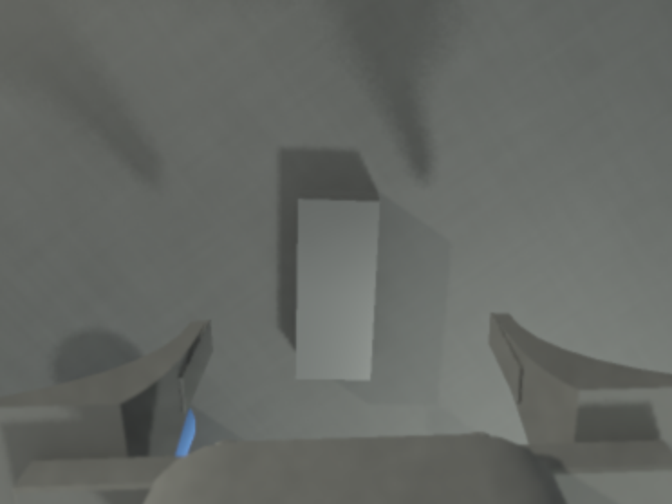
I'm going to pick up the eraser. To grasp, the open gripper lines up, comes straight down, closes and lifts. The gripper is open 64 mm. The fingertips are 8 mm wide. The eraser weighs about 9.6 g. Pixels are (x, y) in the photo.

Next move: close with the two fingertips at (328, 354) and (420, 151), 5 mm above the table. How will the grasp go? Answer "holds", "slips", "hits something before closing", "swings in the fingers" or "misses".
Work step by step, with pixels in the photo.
Way in: a finger hits the eraser at (314, 364).
Answer: hits something before closing
